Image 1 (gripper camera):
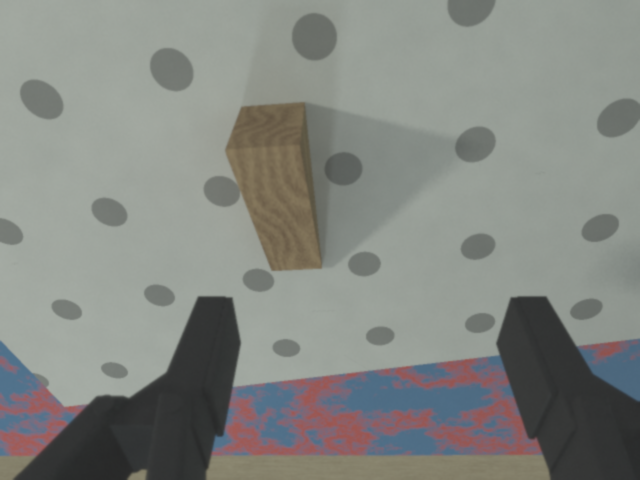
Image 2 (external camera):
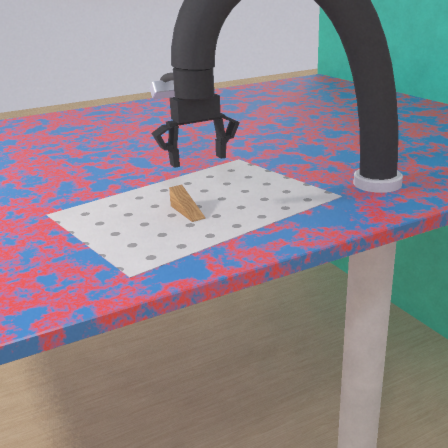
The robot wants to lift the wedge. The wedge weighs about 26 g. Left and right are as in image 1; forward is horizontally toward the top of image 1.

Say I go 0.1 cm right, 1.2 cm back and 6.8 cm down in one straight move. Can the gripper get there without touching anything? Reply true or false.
false
